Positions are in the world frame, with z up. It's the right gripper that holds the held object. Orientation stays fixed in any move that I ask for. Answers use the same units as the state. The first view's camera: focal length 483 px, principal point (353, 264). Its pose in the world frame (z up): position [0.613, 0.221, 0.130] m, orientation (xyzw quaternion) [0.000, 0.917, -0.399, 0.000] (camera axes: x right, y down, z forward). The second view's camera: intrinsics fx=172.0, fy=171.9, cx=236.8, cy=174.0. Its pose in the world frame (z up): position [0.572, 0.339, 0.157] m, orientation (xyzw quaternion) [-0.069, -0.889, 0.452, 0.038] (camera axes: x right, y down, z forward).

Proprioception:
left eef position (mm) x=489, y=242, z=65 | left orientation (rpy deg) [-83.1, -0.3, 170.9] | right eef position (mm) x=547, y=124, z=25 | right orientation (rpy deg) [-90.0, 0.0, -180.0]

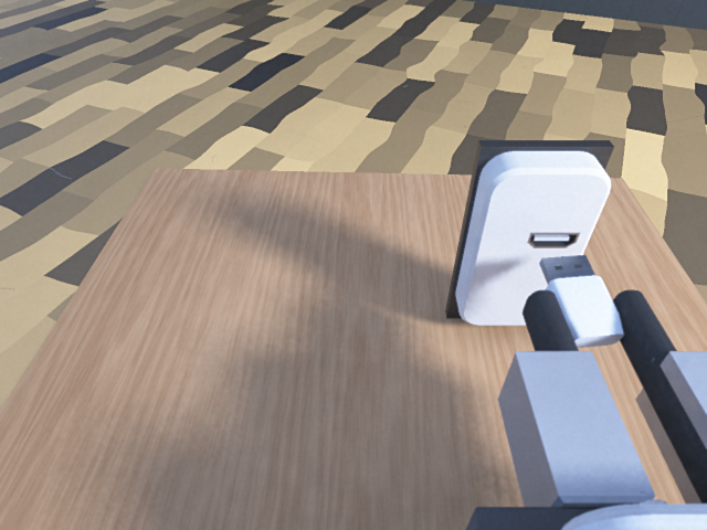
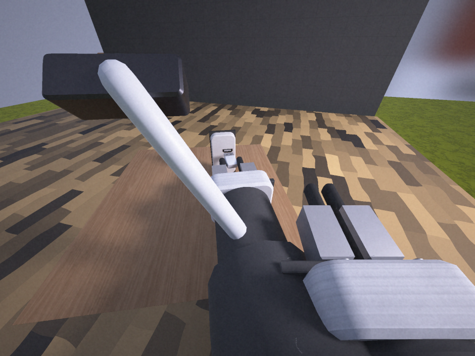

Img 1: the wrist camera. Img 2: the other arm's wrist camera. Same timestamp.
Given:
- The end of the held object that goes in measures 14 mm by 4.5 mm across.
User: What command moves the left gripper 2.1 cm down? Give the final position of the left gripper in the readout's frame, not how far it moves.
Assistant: x=489, y=242, z=44
